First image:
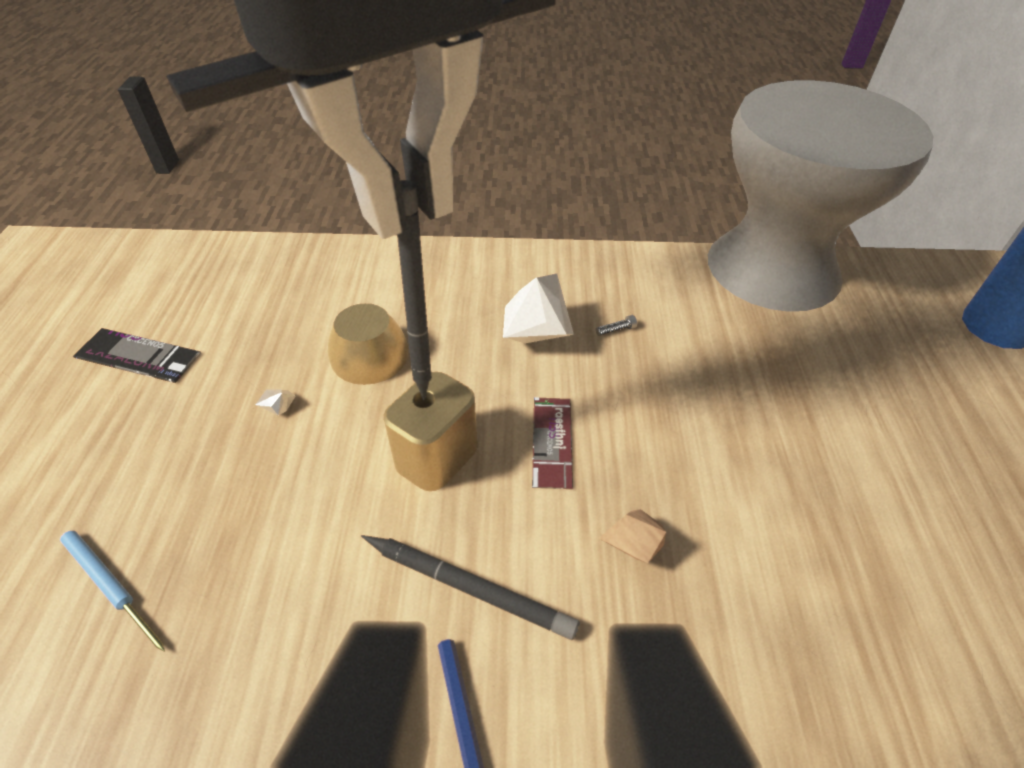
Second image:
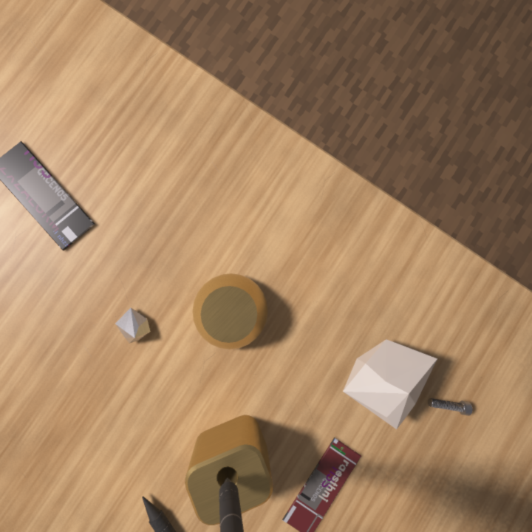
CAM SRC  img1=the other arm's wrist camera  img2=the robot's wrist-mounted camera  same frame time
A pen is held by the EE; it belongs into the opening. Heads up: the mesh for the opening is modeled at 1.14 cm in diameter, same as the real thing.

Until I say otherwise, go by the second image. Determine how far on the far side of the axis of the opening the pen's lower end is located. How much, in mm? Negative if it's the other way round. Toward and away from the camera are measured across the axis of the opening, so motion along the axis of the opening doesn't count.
0.3
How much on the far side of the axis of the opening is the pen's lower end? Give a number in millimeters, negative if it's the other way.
0.3
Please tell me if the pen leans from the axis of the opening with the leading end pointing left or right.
left
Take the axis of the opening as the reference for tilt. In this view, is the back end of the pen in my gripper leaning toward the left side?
No
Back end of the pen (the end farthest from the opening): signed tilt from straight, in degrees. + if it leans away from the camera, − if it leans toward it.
-6°
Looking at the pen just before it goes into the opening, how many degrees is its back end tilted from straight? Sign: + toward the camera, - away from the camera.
+6°
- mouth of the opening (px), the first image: (423, 399)
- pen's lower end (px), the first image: (424, 399)
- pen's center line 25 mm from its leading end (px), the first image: (420, 362)
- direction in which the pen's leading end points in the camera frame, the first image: [-0.02, 0.74, 0.67]
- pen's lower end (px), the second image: (227, 478)
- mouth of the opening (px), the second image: (227, 477)
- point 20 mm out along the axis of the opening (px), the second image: (225, 500)
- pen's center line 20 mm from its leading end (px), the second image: (229, 496)
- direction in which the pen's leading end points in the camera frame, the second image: [-0.14, 0.15, 0.98]
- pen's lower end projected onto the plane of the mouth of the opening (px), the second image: (227, 478)
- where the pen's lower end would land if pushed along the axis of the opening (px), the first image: (424, 399)
